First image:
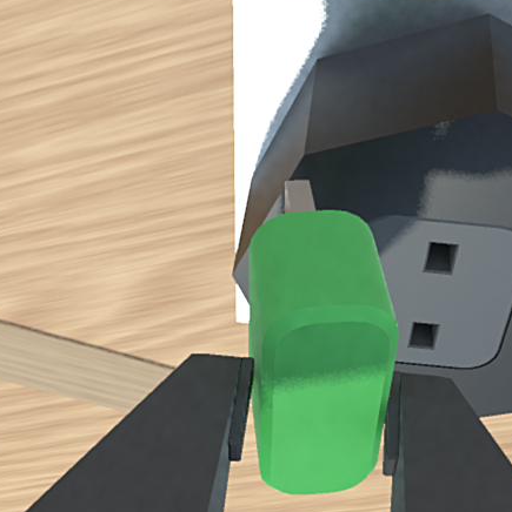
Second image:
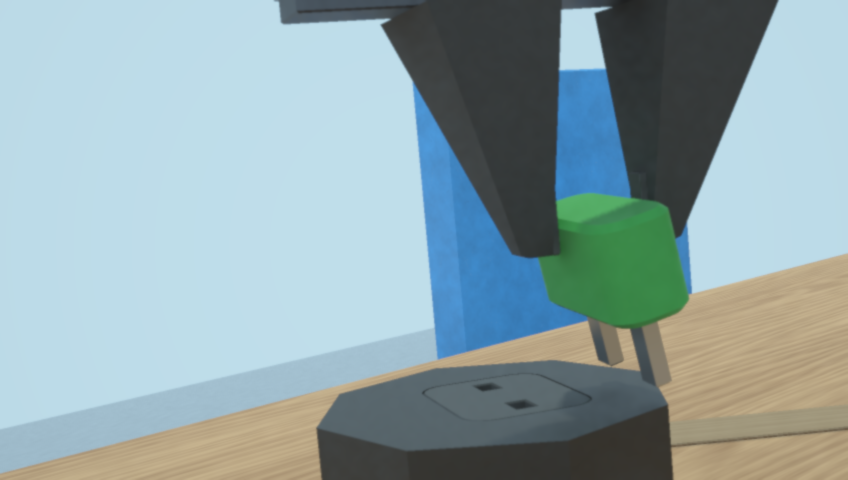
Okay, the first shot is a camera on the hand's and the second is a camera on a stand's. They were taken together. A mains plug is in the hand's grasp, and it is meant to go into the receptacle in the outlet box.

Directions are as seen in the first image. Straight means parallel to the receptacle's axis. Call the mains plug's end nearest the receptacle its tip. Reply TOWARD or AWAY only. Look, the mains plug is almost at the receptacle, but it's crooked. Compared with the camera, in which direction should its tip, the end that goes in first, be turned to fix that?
TOWARD
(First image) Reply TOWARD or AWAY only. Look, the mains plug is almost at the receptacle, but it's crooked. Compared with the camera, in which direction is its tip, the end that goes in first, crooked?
AWAY
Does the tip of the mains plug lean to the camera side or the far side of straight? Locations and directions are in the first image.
It leans to the far side, by 2°.
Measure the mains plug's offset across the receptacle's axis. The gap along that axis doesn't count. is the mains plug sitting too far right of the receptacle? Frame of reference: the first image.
no
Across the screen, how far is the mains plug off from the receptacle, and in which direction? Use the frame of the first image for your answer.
27 mm to the left
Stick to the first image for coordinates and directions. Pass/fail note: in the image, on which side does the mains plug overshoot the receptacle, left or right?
Left
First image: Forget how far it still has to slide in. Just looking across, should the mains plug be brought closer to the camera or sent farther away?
farther away
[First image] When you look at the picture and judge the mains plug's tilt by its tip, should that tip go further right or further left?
The tip should go further right.
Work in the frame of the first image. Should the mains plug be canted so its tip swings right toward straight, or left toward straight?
Right
